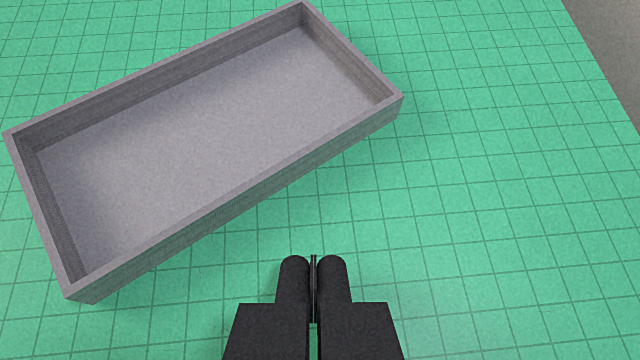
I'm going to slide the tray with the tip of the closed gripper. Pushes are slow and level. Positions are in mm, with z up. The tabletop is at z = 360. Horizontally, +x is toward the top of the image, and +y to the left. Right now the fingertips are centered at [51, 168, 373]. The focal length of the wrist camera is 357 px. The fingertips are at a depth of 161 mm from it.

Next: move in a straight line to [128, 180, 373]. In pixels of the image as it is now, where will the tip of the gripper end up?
[293, 129]

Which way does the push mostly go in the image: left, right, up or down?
up

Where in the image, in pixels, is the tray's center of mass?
[217, 129]

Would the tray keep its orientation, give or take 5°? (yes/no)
no

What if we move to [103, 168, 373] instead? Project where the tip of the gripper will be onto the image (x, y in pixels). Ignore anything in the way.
[314, 168]

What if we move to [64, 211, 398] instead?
[208, 224]
